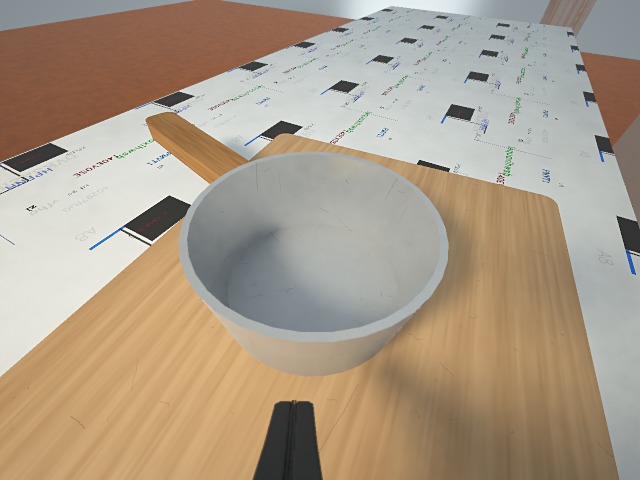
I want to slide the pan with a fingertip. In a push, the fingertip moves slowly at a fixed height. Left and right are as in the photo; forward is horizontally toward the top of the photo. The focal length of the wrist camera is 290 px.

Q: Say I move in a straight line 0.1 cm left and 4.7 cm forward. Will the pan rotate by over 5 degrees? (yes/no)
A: no

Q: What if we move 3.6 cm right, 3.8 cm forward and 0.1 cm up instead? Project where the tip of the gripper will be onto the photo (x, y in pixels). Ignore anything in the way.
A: (392, 298)

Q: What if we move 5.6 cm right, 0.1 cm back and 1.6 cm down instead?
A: (457, 423)

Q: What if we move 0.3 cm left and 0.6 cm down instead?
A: (284, 412)

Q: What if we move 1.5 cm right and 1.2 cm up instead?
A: (346, 395)
